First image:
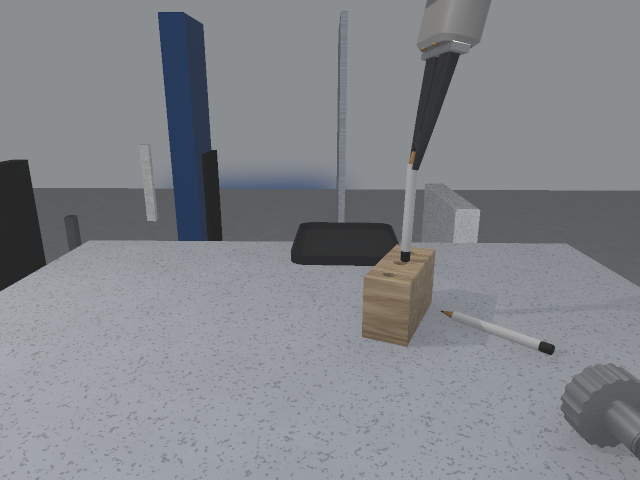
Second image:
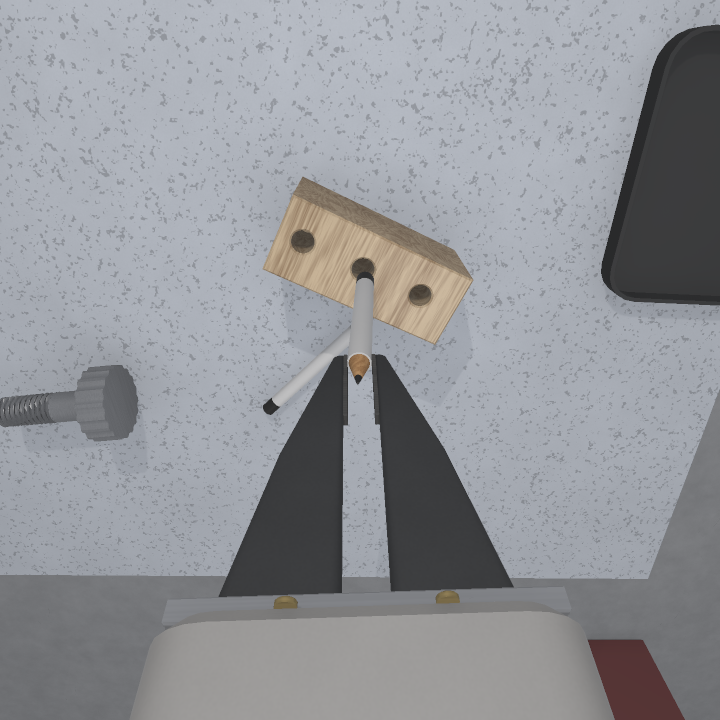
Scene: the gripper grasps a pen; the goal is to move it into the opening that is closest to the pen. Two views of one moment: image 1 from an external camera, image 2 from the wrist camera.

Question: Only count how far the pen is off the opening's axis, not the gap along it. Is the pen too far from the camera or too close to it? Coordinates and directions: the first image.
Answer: Too far from the camera, by 2 mm.

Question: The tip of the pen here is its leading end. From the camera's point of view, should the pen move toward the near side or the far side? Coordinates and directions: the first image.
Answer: Toward the near side.

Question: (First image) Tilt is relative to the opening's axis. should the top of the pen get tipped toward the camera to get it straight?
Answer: no

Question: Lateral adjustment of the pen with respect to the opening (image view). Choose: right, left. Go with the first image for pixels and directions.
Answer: Left
